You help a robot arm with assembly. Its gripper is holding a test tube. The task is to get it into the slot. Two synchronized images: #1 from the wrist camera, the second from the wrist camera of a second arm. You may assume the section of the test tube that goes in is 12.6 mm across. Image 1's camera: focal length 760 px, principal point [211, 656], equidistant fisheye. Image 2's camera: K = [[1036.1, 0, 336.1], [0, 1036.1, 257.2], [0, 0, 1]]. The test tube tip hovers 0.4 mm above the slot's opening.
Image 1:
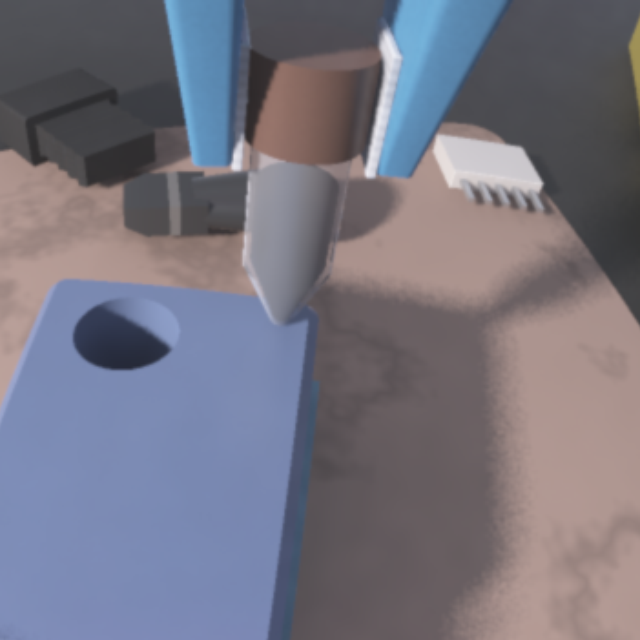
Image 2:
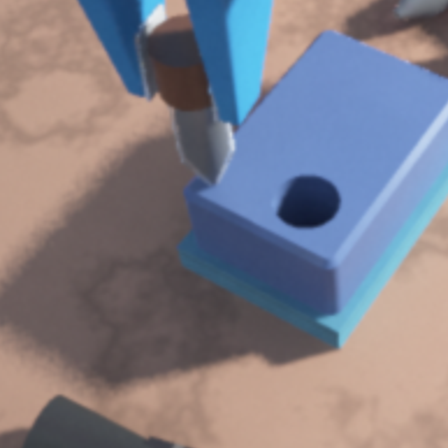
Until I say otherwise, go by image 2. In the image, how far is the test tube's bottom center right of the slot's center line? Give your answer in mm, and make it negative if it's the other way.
-21.3
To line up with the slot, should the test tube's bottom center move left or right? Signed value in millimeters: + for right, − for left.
21.3
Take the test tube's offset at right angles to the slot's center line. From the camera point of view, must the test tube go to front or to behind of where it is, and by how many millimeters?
To front, 9.8 mm
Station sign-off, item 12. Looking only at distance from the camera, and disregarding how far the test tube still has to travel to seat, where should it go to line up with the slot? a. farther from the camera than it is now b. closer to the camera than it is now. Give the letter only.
b
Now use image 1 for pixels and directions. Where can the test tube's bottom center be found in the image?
[280, 318]
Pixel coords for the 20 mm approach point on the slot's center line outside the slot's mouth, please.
[116, 227]
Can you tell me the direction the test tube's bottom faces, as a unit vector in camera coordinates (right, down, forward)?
[-0.02, 0.36, 0.93]
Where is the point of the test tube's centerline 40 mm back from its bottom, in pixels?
[309, 86]
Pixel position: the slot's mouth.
[125, 332]
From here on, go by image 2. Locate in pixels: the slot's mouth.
[306, 201]
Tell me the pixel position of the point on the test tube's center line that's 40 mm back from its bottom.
[188, 61]
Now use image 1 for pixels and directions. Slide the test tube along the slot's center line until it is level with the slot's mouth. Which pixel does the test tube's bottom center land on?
[280, 320]
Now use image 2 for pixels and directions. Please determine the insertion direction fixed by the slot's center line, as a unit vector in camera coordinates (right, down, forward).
[0.03, 0.56, 0.83]
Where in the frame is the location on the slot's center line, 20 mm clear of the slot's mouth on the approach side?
[302, 146]
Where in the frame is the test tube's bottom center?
[212, 180]
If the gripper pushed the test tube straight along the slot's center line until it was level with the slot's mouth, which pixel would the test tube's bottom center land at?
[213, 181]
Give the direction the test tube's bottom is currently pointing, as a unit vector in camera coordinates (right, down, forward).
[0.03, 0.56, 0.83]
